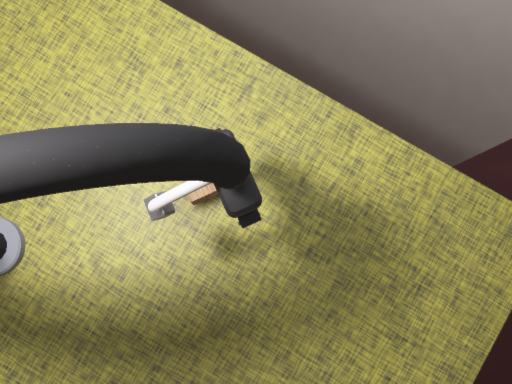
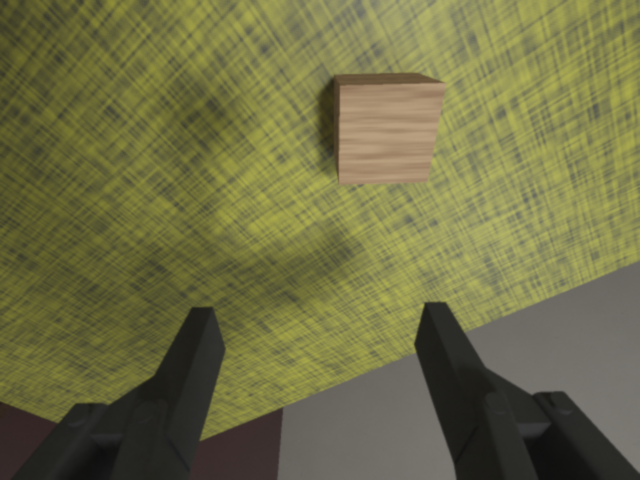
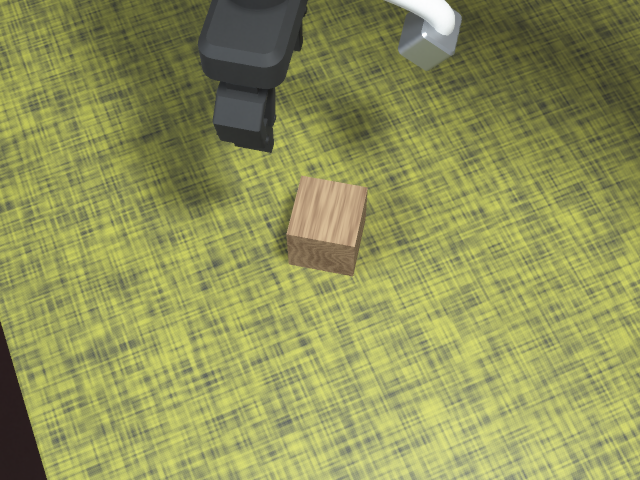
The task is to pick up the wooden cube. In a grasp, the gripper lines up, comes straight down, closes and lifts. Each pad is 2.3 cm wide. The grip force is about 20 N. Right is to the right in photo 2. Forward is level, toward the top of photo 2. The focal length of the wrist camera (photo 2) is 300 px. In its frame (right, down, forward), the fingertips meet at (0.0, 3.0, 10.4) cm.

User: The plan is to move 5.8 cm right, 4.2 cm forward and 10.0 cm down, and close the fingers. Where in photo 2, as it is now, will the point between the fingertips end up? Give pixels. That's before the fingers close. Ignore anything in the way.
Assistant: (423, 127)

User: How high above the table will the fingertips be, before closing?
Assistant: 1.8 cm

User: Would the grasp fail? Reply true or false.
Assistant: true

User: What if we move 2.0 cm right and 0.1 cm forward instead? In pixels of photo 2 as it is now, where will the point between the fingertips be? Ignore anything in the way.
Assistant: (376, 323)

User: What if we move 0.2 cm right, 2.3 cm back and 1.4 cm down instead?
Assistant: (322, 337)

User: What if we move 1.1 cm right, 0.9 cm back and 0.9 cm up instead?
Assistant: (351, 363)
